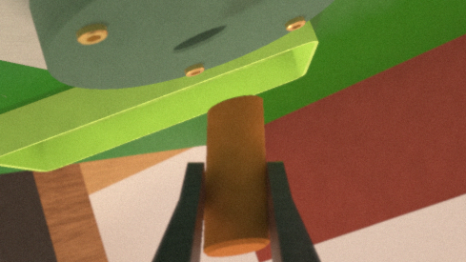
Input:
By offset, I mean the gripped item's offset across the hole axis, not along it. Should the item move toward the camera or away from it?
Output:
away
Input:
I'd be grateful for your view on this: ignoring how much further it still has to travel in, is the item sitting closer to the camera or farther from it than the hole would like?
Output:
closer
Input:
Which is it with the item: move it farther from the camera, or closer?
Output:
Move it farther from the camera, 2 mm.
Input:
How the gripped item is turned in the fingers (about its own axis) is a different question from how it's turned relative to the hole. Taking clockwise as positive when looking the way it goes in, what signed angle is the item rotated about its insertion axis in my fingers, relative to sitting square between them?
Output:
-27°
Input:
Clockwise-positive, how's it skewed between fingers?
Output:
-27°
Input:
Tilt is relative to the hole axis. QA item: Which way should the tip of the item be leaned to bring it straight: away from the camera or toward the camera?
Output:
The tip should be leaned 26° toward the camera.
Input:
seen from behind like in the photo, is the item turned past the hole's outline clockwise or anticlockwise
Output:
anticlockwise
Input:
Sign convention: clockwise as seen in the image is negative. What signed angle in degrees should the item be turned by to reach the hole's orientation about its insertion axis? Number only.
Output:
-4
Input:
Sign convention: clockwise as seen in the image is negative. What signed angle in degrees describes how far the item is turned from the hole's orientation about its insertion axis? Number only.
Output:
4
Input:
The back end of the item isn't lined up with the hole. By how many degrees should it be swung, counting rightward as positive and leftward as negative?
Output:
+17°
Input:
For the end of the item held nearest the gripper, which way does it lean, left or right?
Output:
left
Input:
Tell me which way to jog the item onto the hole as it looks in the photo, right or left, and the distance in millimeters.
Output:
Left, 3 millimeters
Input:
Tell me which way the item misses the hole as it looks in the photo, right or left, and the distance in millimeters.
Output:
Right, 3 millimeters
